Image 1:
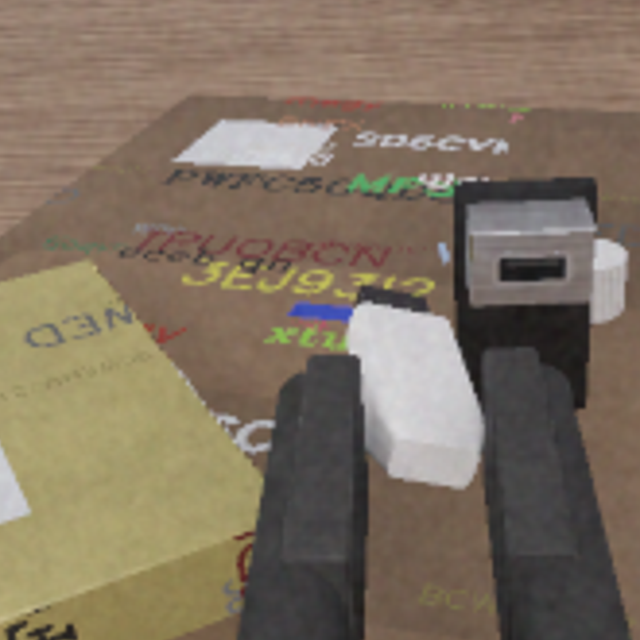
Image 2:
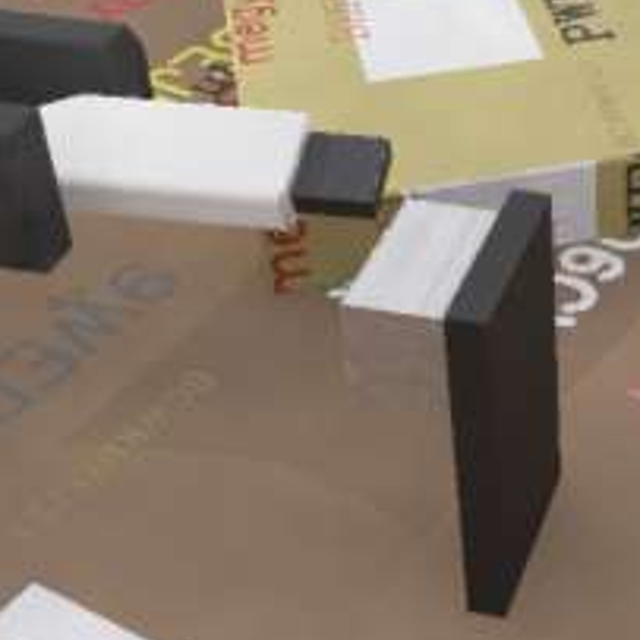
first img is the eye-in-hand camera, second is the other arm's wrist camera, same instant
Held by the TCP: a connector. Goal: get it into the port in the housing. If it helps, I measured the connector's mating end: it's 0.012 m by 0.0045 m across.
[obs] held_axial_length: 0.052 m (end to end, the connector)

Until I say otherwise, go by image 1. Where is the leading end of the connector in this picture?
(389,300)
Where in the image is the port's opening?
(532,269)
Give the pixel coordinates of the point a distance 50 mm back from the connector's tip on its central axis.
(430,454)
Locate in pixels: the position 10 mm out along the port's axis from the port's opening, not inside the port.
(537,294)
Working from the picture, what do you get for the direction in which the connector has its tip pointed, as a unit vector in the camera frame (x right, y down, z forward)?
[-0.10, -0.49, 0.87]
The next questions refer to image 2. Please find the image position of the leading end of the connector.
(383,178)
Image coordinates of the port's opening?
(378,295)
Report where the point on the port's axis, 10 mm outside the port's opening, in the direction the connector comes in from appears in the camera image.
(306,284)
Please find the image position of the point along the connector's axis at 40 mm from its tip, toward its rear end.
(113,155)
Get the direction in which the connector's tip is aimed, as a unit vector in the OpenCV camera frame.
[0.99, 0.08, -0.08]
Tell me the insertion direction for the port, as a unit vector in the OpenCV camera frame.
[0.97, 0.13, -0.20]
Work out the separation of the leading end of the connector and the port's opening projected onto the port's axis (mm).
9.6 mm
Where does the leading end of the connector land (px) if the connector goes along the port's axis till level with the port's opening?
(446,187)
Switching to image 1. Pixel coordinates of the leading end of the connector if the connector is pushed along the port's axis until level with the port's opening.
(390,276)
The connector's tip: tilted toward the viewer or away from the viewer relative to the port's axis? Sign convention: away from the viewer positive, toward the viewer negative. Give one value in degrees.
1.0
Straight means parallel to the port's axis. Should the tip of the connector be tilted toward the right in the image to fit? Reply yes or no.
yes
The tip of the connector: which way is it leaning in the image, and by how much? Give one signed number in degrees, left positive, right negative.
7.1°
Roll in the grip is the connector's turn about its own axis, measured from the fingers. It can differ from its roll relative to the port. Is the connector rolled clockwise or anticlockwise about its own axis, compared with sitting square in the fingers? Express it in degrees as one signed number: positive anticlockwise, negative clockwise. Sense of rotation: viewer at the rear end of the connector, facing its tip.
-17.8
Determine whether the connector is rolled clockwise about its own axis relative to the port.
yes
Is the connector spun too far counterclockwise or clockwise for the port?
Clockwise
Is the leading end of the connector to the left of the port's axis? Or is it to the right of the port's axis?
left
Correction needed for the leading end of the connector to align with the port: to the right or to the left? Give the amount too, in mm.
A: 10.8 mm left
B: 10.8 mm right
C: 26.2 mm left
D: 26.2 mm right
D
